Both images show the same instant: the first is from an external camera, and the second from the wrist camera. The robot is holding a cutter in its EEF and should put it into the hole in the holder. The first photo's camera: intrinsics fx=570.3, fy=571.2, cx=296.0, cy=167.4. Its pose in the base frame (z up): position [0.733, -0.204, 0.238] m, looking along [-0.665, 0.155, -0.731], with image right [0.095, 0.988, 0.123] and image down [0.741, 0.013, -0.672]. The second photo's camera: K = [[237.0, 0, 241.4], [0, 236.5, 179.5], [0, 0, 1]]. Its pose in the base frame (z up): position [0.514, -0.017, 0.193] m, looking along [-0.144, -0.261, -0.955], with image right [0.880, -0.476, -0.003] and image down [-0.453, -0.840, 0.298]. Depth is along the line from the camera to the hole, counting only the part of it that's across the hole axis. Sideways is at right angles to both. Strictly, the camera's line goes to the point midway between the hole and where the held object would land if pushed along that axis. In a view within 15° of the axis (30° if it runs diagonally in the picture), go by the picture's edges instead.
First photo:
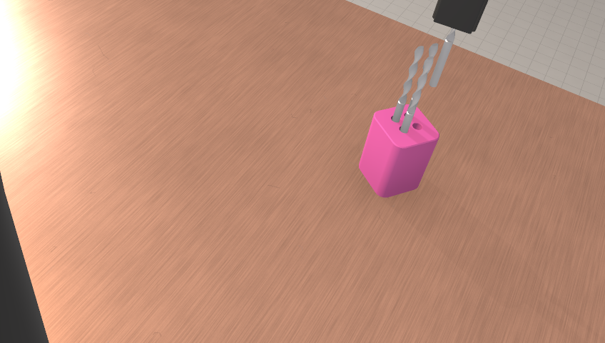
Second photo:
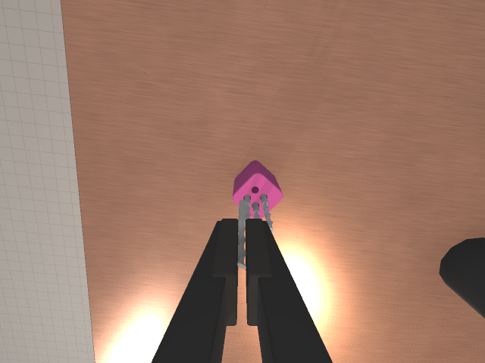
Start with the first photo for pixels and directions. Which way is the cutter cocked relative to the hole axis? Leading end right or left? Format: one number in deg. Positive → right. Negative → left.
0
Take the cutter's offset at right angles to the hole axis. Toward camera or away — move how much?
10.3 mm toward the camera.
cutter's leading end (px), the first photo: [432, 85]
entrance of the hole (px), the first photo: [417, 126]
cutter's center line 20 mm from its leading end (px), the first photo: [443, 57]
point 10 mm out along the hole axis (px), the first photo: [422, 114]
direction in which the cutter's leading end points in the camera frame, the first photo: [-0.12, 0.68, 0.73]
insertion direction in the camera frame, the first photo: [-0.12, 0.67, 0.73]
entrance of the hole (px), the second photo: [255, 190]
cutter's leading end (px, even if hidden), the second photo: [242, 202]
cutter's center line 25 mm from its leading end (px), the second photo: [242, 218]
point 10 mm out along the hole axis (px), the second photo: [255, 194]
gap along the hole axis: 24.3 mm
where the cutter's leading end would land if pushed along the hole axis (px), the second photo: [242, 190]
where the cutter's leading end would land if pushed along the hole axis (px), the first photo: [420, 115]
